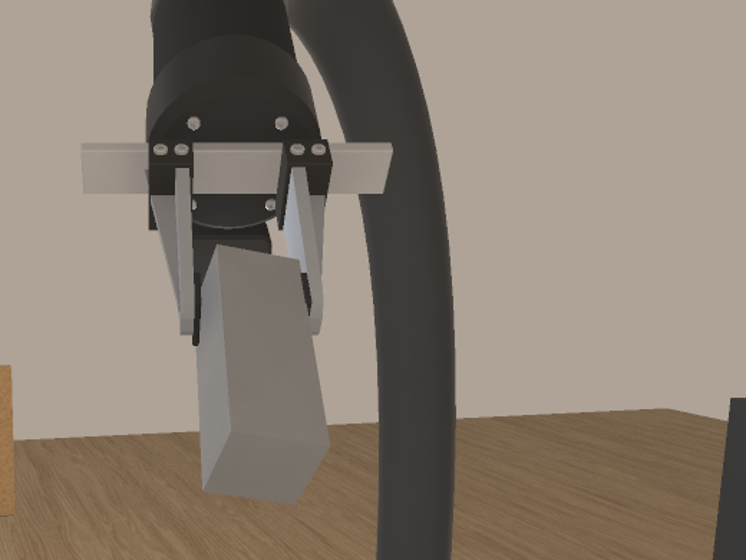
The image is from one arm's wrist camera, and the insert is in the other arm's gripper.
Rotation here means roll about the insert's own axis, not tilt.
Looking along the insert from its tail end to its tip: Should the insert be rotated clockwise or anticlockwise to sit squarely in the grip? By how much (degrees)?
13° clockwise
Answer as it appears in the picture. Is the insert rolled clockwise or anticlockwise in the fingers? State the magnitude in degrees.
13° clockwise
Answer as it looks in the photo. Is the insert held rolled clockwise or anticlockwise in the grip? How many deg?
13° clockwise
